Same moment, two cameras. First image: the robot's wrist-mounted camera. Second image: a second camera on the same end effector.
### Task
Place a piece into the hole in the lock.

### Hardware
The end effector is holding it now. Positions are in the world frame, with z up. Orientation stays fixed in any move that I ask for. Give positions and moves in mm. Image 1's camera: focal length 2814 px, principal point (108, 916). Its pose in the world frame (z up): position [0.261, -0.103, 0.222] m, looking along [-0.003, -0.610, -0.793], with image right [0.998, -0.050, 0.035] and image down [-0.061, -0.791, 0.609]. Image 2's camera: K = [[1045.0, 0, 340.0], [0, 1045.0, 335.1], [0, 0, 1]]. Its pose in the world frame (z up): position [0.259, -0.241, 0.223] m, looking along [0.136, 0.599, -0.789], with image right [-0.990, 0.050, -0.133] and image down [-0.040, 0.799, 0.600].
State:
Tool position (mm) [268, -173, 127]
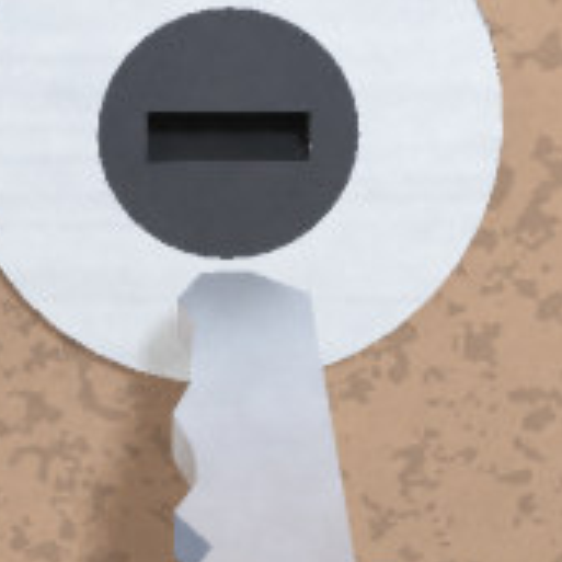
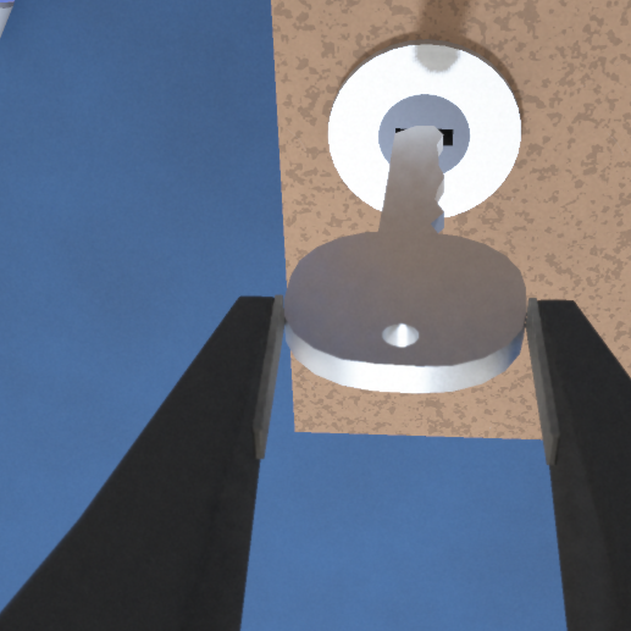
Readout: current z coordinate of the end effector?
127 mm

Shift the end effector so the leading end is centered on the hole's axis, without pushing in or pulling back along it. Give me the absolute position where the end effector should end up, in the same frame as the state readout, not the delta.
[268, -168, 127]
